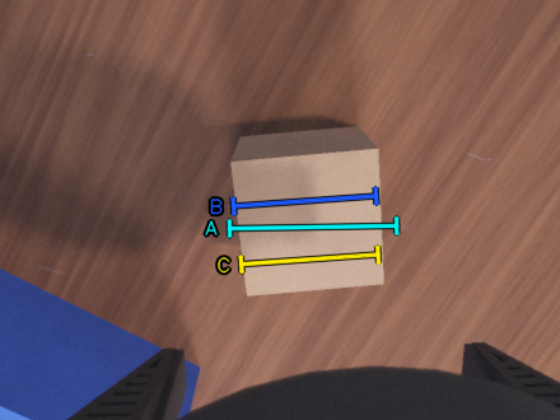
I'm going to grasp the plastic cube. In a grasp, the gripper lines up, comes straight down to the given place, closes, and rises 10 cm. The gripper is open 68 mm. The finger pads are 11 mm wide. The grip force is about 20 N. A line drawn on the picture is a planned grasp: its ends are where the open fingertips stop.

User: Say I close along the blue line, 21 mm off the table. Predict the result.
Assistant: It's held firmly, and lifts cleanly.
